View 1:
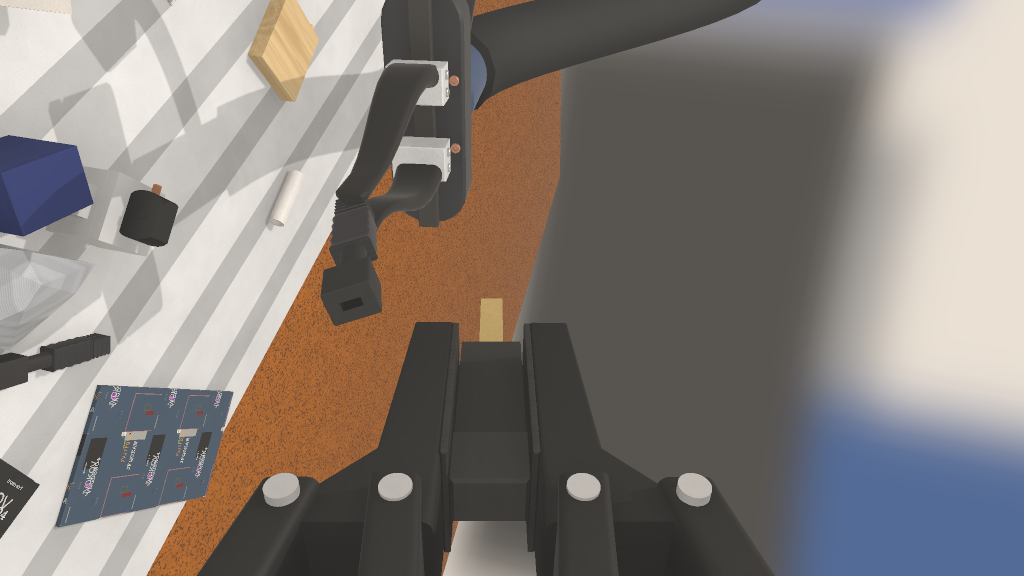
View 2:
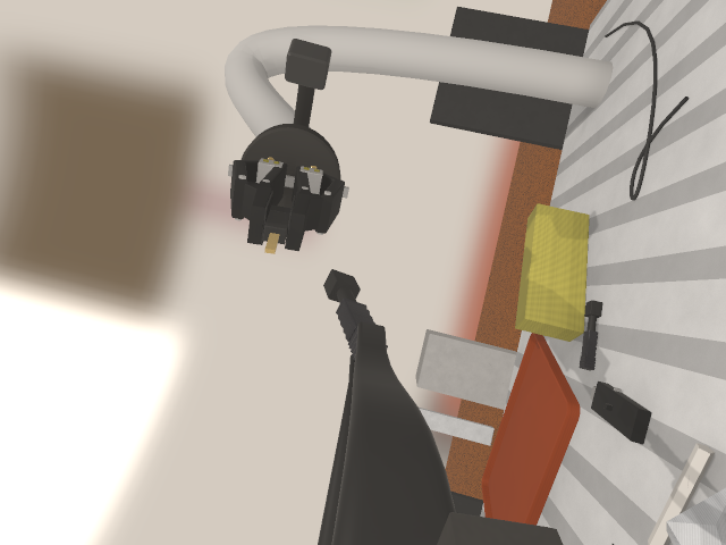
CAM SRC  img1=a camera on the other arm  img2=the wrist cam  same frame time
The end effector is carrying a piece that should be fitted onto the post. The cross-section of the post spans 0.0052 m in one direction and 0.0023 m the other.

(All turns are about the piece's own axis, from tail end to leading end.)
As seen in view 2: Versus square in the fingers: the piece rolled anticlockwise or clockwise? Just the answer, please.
clockwise
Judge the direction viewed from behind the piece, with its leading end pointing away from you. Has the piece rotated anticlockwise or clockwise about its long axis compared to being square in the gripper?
clockwise
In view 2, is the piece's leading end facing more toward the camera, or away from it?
away
